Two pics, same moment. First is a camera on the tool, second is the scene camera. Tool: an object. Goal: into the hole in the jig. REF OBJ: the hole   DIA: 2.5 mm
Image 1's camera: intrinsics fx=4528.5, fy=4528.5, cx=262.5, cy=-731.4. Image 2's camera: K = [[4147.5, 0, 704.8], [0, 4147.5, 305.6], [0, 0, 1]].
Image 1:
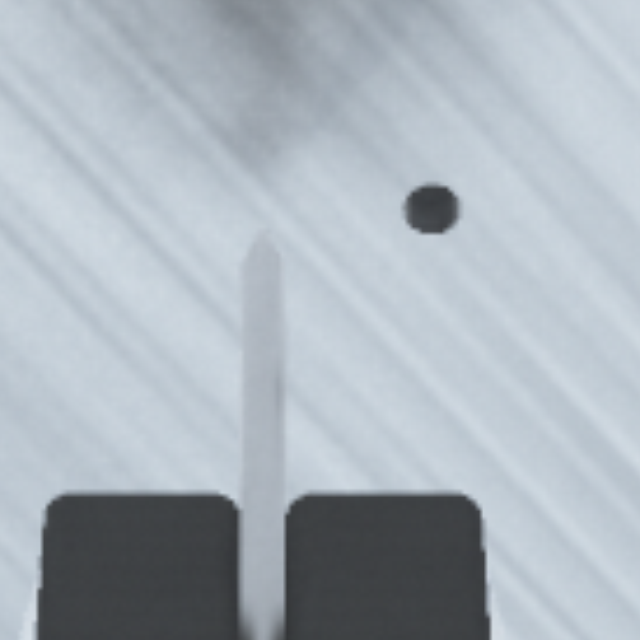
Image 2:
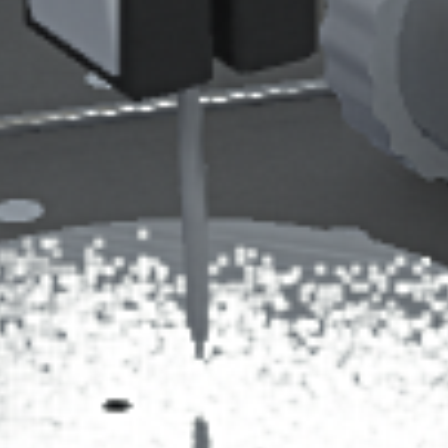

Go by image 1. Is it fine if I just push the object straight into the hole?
Not yet. Move the object 7 mm right and 1 mm to the far side. Then push it straight in.

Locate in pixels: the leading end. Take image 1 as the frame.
(262, 230)

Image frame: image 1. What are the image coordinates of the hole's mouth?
(432, 209)

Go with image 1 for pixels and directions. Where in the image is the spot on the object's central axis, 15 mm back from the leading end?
(262, 445)

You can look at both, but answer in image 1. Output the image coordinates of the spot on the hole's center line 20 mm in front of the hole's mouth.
(449, 497)

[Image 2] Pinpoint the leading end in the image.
(200, 359)

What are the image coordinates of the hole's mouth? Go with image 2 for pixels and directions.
(116, 405)

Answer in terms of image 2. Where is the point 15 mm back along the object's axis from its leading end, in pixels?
(193, 184)

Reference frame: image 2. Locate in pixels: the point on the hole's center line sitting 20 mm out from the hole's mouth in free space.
(104, 170)

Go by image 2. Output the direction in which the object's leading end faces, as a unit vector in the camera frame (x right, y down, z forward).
[-0.02, 0.89, 0.46]

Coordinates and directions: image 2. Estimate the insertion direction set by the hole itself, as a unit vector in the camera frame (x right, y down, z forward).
[-0.02, 0.89, 0.46]

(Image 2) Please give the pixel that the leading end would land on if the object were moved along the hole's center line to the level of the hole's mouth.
(201, 382)

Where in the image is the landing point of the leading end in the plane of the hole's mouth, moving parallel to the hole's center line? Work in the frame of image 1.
(262, 203)
